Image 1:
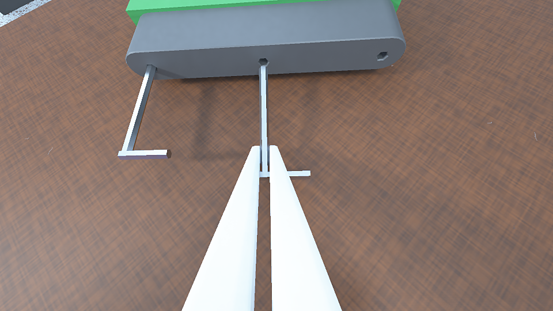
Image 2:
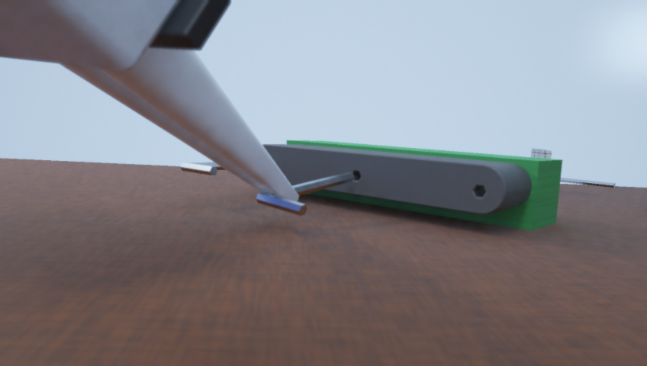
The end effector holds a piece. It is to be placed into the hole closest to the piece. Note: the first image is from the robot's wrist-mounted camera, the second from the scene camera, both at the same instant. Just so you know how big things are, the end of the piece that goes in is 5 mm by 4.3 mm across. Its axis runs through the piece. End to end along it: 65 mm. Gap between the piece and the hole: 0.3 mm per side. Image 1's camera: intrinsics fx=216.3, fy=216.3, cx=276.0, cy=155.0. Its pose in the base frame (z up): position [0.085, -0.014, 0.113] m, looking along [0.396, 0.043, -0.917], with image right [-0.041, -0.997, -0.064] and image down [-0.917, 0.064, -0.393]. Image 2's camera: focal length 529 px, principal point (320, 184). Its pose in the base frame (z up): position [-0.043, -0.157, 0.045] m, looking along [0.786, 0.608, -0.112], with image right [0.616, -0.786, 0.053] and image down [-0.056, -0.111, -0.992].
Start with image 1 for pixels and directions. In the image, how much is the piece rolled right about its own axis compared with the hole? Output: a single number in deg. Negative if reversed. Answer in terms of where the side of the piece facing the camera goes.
4.7

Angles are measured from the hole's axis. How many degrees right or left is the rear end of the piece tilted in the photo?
2.2° right.

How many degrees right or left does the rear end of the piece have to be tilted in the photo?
2.2° left.

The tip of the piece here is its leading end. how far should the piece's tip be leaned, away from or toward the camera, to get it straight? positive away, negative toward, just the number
+6.0°

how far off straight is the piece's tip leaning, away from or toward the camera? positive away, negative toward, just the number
-6.0°

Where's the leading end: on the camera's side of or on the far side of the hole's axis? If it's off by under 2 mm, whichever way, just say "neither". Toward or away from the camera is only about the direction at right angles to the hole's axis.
neither

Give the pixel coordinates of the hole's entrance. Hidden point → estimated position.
(263, 62)

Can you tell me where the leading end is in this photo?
(263, 68)

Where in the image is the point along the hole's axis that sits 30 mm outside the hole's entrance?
(262, 105)

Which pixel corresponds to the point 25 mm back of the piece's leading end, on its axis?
(264, 107)

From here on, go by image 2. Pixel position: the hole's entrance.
(356, 176)

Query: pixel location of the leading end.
(351, 176)

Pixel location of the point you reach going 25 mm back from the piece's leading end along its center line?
(320, 184)

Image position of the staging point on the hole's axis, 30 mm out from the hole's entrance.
(318, 178)

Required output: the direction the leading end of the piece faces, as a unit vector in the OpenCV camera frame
[0.63, -0.16, 0.76]

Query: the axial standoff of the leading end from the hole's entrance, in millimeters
4.3 mm

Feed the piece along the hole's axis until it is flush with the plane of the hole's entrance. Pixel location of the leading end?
(356, 176)

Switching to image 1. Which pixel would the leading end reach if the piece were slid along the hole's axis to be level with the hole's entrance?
(263, 62)
